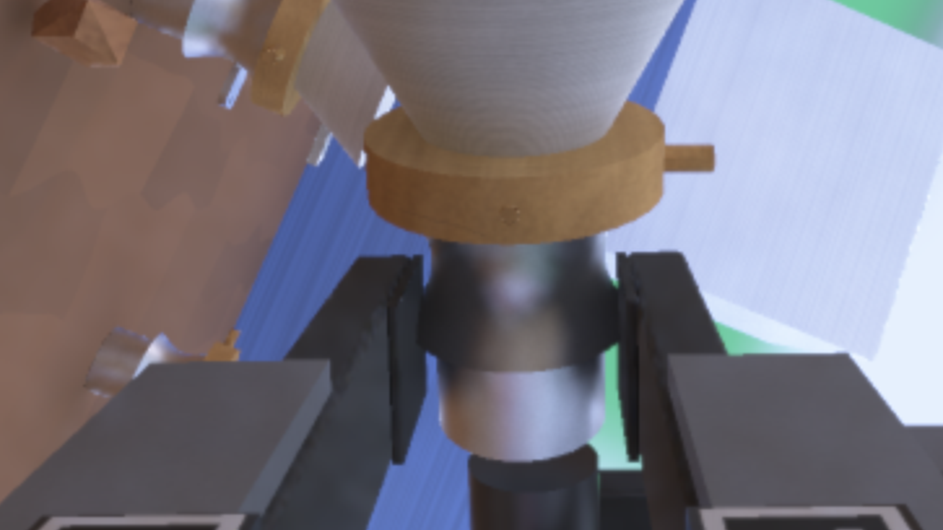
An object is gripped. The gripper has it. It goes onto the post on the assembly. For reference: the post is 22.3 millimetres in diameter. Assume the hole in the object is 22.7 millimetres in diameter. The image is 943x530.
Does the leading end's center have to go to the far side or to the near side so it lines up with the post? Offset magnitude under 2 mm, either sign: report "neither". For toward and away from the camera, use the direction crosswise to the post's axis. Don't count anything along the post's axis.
neither
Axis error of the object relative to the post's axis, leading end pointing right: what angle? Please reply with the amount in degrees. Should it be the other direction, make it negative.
0
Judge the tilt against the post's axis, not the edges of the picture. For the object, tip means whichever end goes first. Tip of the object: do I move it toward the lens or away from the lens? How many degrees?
Toward the lens, 7°
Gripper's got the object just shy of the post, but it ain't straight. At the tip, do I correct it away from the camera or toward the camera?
Toward
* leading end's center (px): (522, 413)
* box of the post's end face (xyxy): [467, 430, 598, 492]
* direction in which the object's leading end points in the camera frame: [0.02, 0.96, 0.29]
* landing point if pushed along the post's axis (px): (523, 456)
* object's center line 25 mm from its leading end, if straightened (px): (519, 271)
